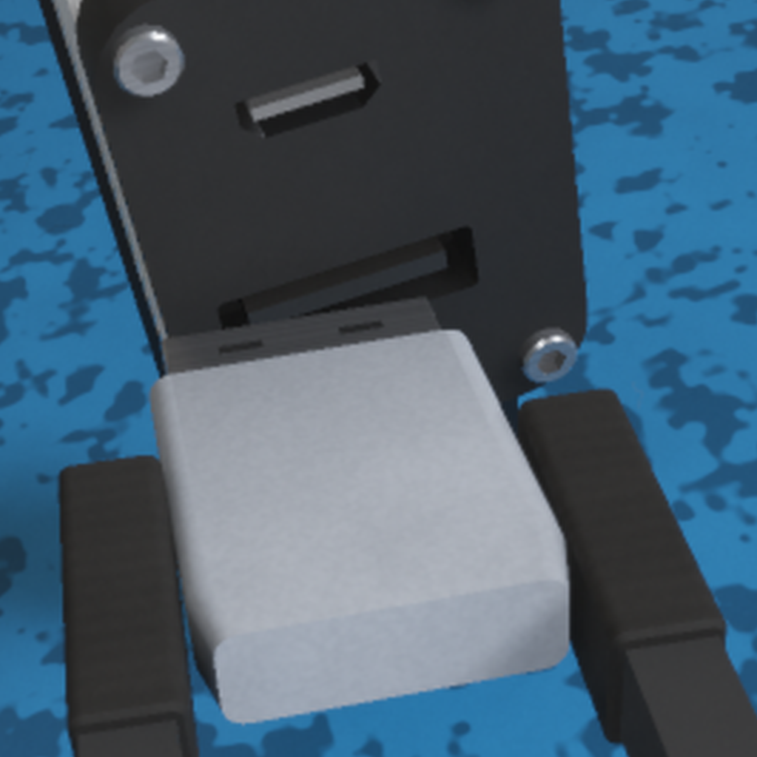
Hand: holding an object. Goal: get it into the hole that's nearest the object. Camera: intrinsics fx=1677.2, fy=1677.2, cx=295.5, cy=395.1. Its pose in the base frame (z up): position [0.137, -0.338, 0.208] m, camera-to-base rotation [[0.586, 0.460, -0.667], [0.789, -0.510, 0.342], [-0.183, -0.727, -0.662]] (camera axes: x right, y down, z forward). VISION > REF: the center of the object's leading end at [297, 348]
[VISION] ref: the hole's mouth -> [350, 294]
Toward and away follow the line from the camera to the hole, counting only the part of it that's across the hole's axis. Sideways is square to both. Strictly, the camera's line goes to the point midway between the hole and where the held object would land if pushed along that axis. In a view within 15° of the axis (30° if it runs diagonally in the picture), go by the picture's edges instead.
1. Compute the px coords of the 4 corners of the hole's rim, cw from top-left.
[215, 305], [471, 224], [479, 284], [232, 364]

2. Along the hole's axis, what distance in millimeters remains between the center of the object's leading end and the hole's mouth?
5.8 mm

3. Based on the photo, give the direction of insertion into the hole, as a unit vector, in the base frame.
[-0.93, 0.36, 0.00]

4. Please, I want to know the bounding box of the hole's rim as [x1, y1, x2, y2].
[215, 224, 479, 364]

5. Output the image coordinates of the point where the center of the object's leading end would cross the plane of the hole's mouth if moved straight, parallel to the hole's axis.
[282, 315]

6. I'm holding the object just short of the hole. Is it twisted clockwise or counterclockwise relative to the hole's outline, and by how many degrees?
Clockwise, 7.3 degrees.

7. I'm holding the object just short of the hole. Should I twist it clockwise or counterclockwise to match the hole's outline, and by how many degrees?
Counterclockwise, 7.3 degrees.

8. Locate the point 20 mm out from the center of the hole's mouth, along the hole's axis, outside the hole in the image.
[409, 412]

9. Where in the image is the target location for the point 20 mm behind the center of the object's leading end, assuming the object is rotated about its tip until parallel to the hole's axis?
[353, 475]

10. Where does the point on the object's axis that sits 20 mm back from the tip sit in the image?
[333, 460]

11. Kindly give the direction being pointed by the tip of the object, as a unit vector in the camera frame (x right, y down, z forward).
[-0.17, -0.54, 0.82]

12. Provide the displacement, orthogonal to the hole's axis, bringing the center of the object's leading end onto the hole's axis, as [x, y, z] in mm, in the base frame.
[2.7, 7.0, -0.1]

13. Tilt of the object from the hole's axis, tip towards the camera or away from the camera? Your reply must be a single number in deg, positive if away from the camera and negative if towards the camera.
7.6

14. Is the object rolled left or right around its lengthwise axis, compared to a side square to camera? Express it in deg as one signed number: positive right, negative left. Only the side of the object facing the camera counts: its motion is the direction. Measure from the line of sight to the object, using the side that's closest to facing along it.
10.2

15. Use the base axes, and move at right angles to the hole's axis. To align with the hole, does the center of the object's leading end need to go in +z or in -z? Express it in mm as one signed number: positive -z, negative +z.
0.1

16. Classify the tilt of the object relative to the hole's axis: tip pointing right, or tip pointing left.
right

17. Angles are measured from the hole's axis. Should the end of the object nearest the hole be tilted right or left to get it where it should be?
left

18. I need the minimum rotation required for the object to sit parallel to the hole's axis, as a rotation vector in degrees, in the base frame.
[3, 6, 4]

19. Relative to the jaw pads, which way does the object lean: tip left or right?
left
